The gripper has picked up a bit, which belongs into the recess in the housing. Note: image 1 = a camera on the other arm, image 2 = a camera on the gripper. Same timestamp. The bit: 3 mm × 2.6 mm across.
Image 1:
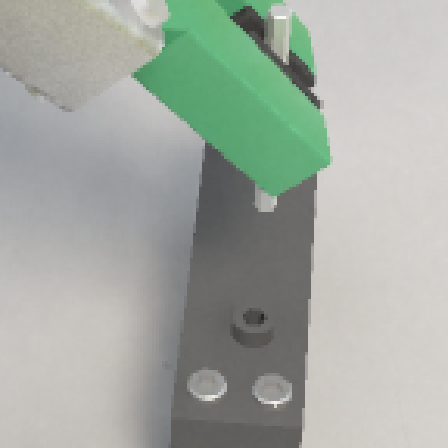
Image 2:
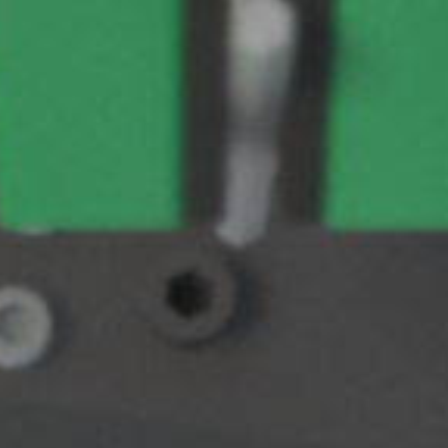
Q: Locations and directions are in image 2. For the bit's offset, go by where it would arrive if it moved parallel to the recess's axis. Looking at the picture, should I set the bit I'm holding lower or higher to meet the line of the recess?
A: higher
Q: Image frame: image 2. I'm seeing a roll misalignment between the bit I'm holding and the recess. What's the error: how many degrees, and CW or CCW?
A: 8.8° CCW
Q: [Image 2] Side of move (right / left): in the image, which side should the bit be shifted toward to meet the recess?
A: Left
